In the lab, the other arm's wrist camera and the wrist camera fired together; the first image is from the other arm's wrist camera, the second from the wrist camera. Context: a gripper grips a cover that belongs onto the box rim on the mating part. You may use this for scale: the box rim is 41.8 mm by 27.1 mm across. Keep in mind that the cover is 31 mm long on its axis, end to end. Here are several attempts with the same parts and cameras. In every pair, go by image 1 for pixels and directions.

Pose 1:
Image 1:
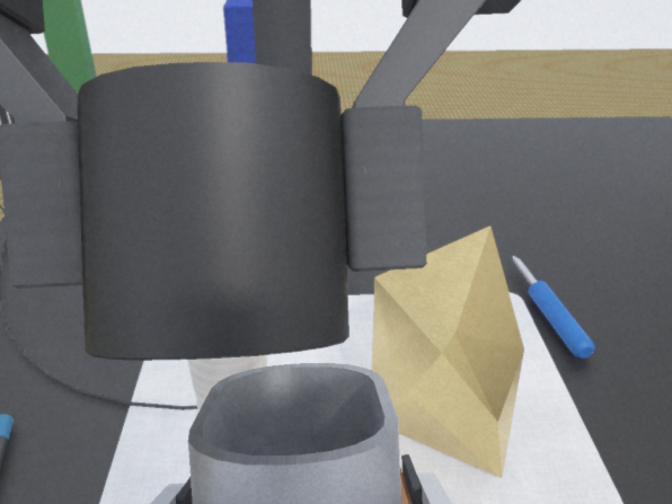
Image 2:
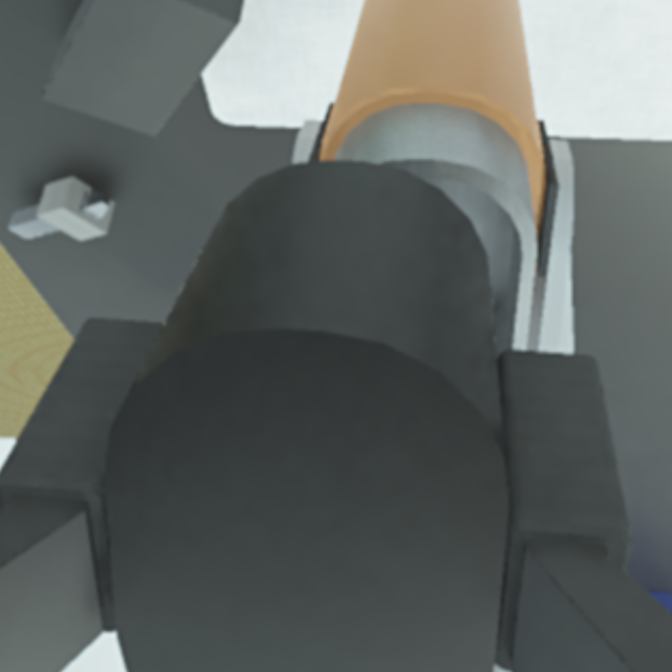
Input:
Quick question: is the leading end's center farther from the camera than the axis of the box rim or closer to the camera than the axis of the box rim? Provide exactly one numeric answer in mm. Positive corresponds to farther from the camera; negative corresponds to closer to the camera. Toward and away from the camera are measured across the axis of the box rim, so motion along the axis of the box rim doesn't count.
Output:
1.6
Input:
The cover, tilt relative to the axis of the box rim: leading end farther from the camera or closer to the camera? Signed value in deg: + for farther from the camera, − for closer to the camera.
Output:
-7
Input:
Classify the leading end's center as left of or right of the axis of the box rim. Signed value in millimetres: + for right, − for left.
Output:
-8.6
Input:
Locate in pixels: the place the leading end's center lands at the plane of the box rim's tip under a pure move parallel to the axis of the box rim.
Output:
[235, 403]
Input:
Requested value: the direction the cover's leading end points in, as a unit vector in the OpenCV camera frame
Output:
[0.04, 1.00, -0.02]

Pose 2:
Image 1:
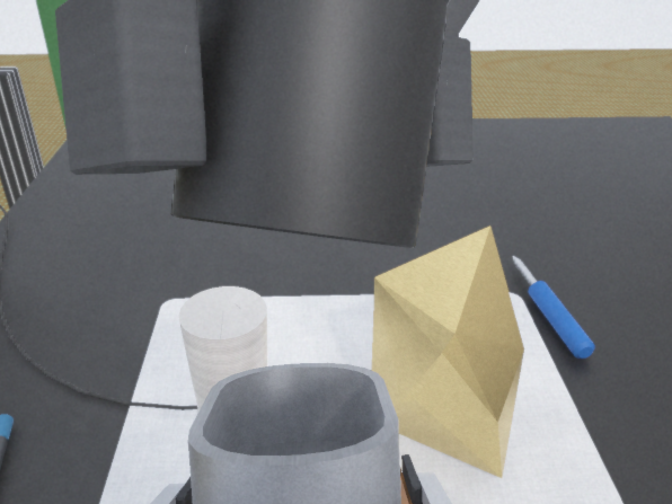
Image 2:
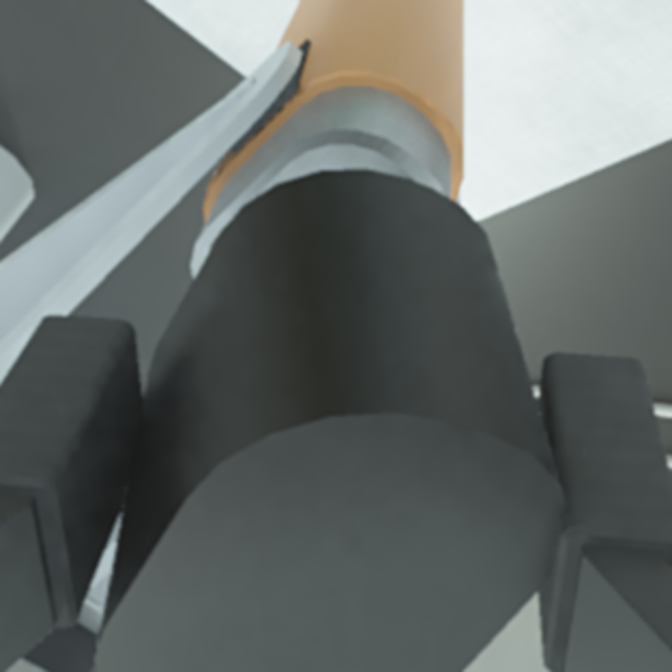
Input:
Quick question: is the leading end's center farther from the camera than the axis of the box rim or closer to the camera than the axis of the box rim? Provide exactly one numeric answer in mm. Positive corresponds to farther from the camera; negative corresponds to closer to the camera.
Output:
7.1
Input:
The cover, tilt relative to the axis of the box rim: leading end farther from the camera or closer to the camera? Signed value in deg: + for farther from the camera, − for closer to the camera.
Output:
-3
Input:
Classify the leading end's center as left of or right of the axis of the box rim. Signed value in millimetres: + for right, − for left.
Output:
-0.4
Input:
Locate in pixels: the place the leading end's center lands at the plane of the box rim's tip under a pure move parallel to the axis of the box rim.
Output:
[292, 387]
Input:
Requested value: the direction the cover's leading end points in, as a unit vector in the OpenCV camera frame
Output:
[-0.13, 0.99, 0.05]

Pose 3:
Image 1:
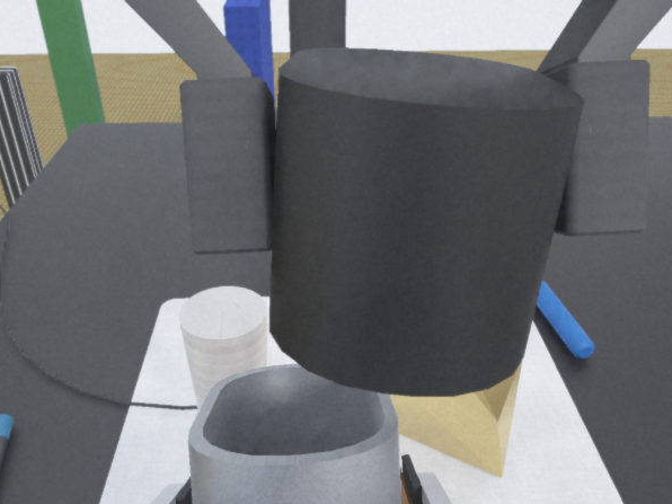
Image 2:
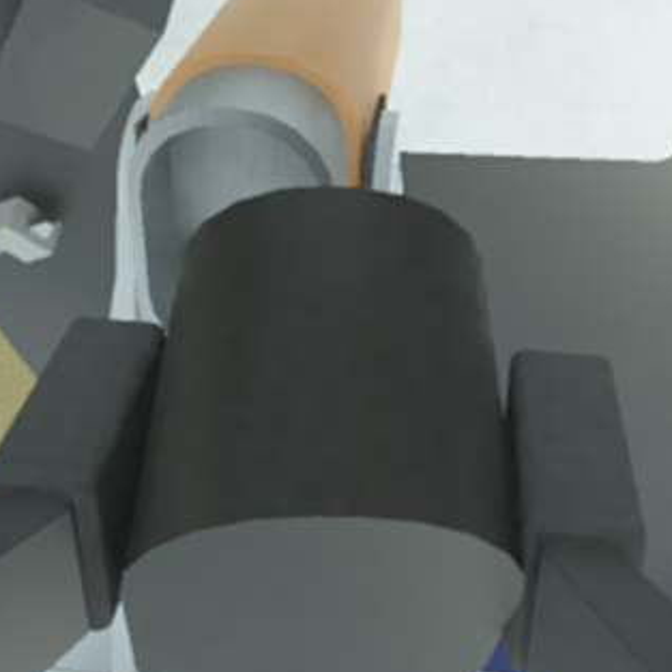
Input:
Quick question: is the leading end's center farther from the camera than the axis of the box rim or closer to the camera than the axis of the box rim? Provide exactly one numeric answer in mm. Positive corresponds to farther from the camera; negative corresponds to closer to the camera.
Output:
1.8
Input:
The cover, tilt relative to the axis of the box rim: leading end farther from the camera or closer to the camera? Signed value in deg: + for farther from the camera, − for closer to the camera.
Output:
18
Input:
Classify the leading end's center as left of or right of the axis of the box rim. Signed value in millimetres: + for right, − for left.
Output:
14.5
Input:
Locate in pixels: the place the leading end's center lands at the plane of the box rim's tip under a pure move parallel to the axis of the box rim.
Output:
[396, 394]
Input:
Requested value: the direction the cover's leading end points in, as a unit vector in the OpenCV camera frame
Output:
[-0.07, 0.91, 0.41]

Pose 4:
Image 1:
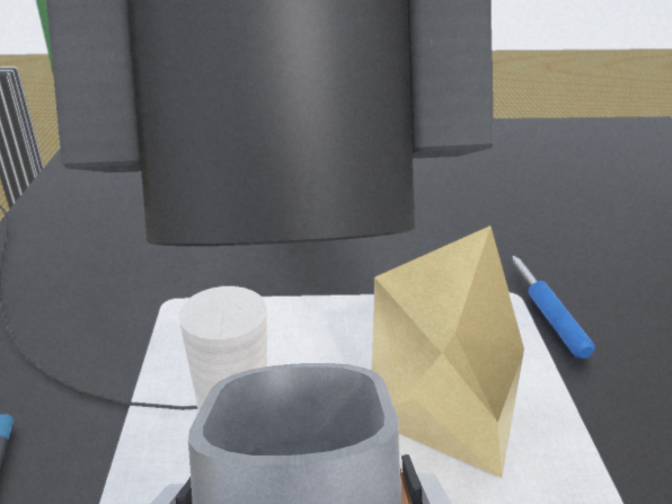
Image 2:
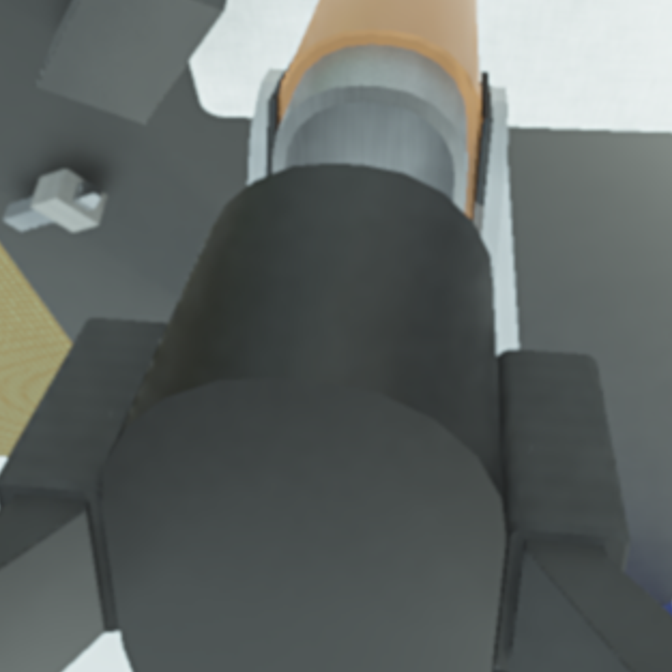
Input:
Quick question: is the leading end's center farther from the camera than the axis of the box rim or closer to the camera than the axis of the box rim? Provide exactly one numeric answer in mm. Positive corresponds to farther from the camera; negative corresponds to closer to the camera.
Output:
0.0
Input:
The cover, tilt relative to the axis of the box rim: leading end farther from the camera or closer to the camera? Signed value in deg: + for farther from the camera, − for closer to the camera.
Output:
0
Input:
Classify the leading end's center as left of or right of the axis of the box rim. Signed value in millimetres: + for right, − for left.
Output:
0.0
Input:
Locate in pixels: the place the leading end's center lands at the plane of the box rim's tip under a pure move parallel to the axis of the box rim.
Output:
[295, 402]
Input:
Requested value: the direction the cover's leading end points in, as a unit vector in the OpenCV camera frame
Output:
[0.05, 0.99, 0.11]

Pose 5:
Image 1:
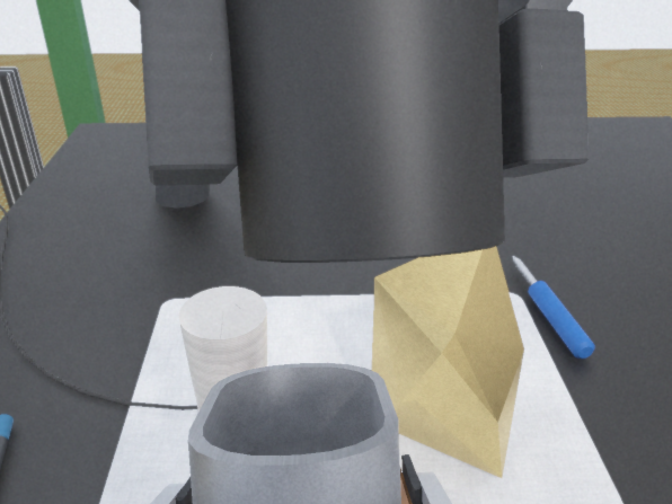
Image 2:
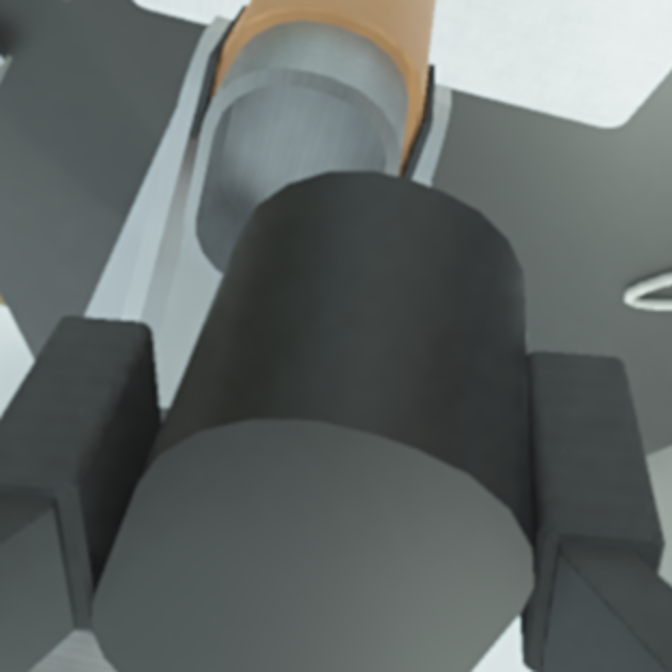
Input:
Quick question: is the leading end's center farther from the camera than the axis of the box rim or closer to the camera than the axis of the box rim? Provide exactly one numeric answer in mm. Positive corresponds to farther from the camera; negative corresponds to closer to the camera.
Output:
2.0
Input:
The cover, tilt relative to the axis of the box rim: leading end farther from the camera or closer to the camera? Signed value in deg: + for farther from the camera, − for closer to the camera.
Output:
0
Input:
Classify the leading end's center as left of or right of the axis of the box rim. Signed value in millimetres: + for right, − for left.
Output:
12.1
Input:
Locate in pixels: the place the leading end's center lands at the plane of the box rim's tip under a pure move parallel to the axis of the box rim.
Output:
[379, 394]
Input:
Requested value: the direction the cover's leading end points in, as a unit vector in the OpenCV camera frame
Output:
[0.06, 0.99, 0.12]

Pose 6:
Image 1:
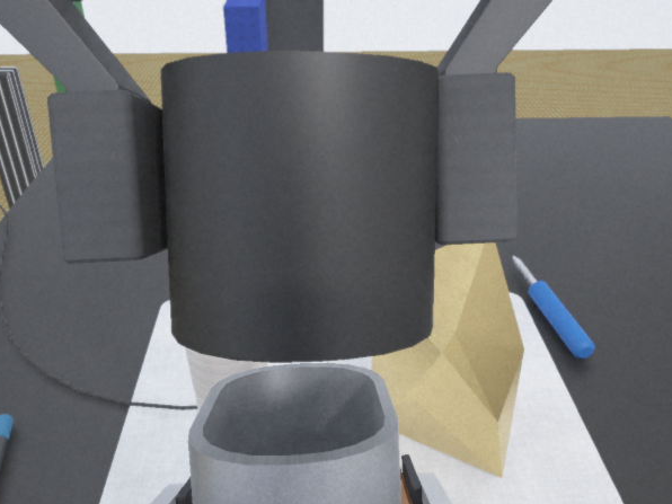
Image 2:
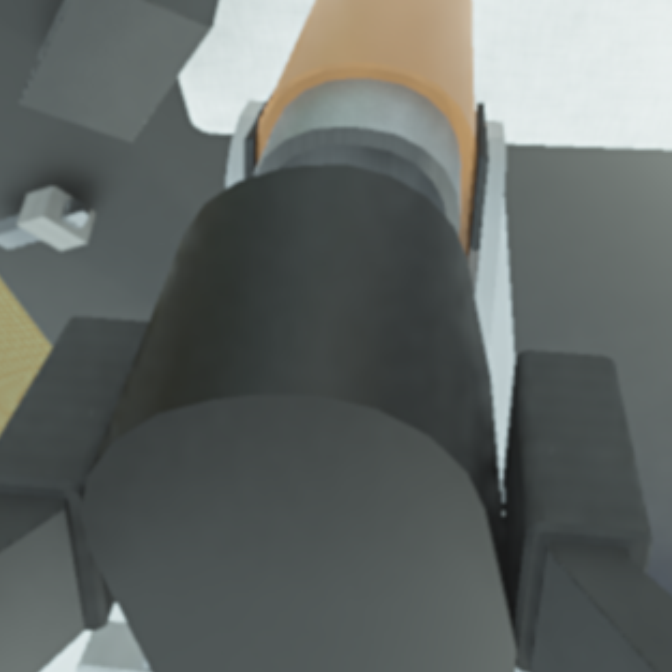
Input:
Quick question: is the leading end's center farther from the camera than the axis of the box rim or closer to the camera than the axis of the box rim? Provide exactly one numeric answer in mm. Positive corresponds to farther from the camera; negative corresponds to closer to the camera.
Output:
0.2
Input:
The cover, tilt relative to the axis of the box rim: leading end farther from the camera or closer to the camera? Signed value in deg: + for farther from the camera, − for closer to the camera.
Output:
2
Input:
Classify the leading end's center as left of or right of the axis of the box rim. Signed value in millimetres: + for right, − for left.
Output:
0.0
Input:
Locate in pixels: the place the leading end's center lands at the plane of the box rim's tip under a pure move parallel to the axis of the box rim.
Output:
[296, 401]
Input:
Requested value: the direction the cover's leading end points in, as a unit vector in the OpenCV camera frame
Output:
[0.00, 0.99, 0.15]
